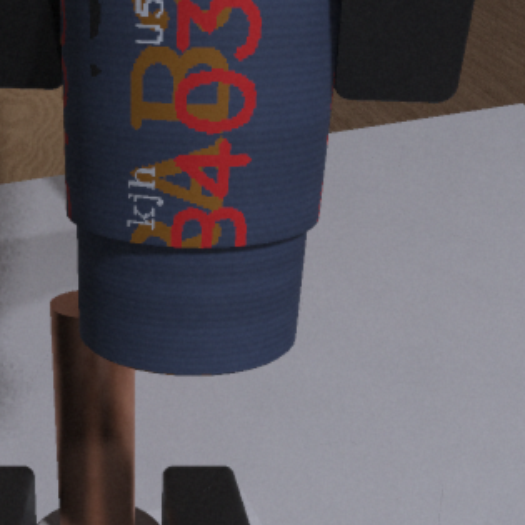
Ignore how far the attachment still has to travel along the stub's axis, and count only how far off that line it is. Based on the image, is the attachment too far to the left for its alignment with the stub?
No
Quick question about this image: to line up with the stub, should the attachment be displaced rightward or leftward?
It should be displaced leftward.
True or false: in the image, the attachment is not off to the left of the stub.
True
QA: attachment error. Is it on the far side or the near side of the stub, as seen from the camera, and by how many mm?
Near side, 12.7 mm
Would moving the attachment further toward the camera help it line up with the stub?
No
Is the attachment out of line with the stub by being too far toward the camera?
Yes
